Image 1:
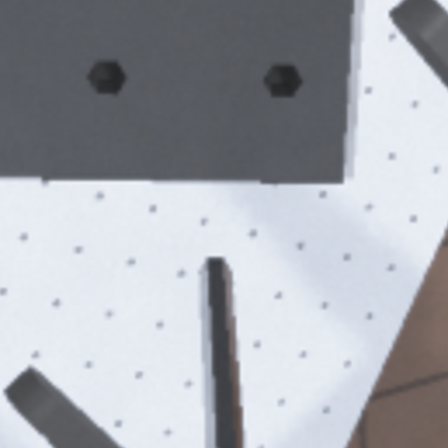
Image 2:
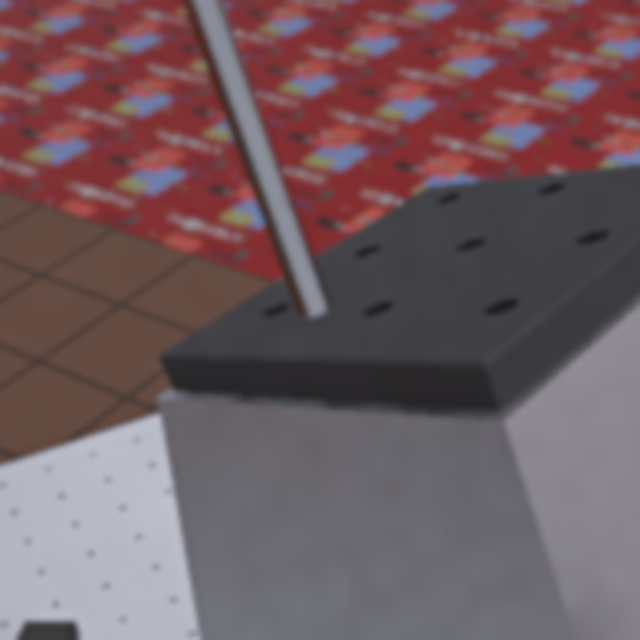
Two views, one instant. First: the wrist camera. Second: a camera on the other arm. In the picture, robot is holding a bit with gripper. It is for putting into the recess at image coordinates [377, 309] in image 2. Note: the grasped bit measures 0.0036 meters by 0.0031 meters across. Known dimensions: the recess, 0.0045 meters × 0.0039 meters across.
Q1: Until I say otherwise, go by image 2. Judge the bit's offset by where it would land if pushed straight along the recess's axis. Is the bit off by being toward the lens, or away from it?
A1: Toward the lens, 21.4 mm.
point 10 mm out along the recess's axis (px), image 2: (350, 232)
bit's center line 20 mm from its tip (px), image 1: (220, 361)
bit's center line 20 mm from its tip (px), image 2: (247, 125)
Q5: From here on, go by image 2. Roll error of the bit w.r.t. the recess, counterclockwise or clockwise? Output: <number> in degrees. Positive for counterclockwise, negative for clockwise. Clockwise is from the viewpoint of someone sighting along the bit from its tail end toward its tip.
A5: 1
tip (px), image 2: (315, 312)
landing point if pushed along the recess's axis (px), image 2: (343, 387)
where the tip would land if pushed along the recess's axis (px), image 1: (214, 233)
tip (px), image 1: (215, 269)
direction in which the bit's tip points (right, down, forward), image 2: [0.31, 0.88, 0.36]
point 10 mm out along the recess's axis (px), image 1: (102, 112)
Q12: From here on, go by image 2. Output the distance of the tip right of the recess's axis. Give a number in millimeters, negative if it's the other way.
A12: -6.6
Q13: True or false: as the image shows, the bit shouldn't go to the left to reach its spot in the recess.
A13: True
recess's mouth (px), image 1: (107, 77)
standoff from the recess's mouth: 8.8 mm
